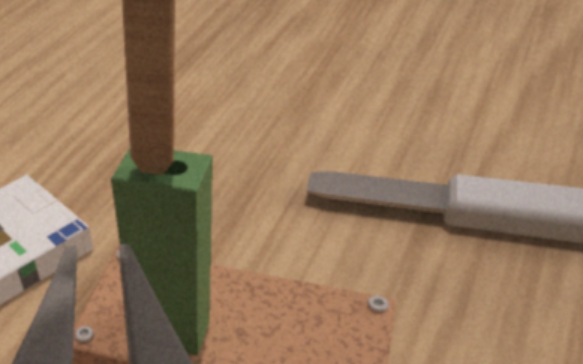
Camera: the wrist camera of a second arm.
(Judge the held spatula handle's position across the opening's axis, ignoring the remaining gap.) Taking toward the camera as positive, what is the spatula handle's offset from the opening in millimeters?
2.0 mm
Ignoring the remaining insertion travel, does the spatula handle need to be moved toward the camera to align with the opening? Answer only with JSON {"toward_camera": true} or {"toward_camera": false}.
{"toward_camera": false}
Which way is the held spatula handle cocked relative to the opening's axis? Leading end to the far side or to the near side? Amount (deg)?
Near side, 2 degrees
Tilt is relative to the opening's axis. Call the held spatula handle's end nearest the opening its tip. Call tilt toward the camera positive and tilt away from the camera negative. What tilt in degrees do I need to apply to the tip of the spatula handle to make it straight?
-2°
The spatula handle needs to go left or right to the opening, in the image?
Right
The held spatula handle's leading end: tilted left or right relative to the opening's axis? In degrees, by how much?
Left, 2 degrees
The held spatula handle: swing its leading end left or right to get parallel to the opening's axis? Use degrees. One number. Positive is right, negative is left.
2
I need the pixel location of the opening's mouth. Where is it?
(161, 165)
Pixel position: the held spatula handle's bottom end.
(152, 170)
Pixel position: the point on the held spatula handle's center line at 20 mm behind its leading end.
(150, 99)
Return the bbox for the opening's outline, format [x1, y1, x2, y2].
[136, 157, 187, 175]
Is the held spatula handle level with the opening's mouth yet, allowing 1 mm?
Yes
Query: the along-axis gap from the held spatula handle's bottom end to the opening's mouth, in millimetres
0.3 mm
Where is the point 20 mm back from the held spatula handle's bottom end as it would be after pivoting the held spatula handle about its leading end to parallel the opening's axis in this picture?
(147, 101)
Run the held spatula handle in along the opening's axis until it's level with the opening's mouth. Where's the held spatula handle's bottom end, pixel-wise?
(152, 171)
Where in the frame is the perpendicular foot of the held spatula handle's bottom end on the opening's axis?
(161, 165)
